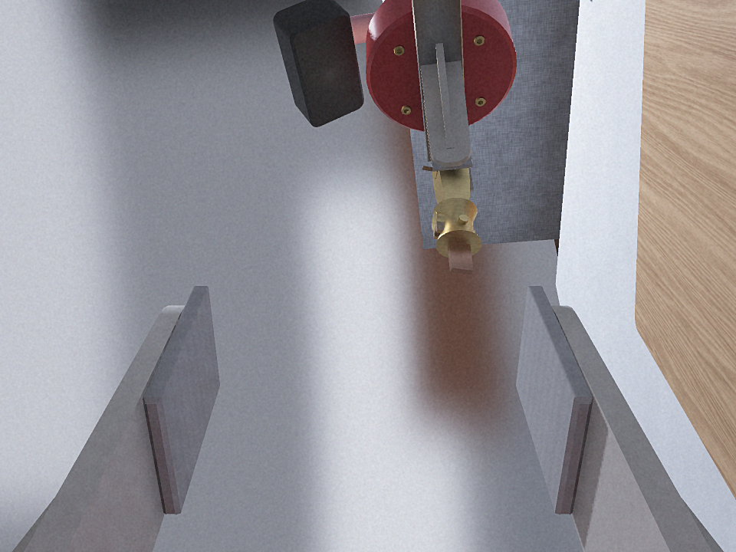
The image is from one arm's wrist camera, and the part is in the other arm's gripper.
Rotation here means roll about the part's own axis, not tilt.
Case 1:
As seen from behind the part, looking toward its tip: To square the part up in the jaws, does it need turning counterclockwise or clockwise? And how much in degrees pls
clockwise, 19.7 degrees
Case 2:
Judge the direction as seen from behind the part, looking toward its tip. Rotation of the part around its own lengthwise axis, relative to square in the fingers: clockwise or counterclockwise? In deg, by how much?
counterclockwise, 19.7 degrees
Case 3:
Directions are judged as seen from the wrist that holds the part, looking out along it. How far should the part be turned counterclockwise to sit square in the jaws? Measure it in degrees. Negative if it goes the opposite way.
-19.7
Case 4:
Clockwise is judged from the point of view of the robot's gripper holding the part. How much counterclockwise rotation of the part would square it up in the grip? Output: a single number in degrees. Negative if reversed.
-19.7
